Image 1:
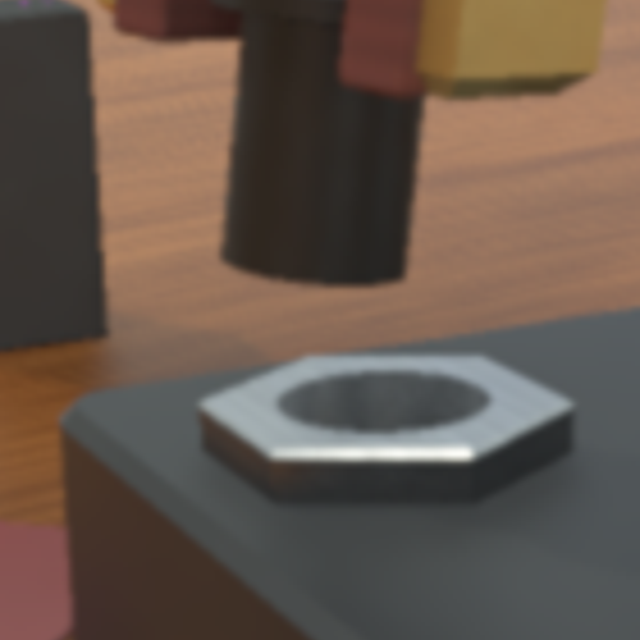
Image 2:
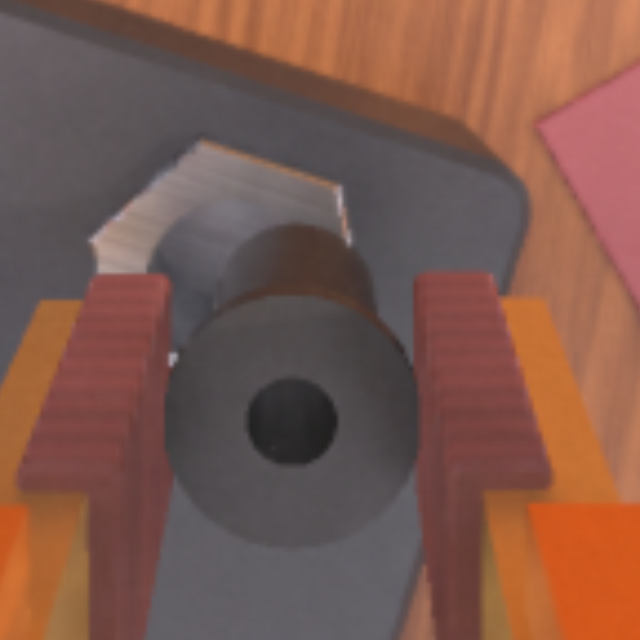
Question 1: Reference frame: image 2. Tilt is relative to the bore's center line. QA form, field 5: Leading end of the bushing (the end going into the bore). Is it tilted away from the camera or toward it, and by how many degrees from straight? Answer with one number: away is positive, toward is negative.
-6.5°

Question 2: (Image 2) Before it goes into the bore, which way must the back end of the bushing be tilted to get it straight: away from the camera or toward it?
The back end must be tilted 6.5° toward the camera.

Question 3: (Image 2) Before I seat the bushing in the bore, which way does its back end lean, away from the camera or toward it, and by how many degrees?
Away from the camera, by 6.5 degrees.

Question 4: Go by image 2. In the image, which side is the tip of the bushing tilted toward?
Right

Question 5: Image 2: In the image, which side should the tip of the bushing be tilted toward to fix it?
Left

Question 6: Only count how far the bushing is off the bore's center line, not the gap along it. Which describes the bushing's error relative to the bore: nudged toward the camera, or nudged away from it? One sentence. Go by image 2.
It's nudged toward the camera.

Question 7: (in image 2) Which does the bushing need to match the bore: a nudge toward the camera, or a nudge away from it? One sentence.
It needs a nudge away from the camera.

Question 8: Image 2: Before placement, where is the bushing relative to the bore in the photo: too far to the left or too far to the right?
It's too far to the right.

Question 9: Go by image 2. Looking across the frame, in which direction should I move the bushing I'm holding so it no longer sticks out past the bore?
To the left.
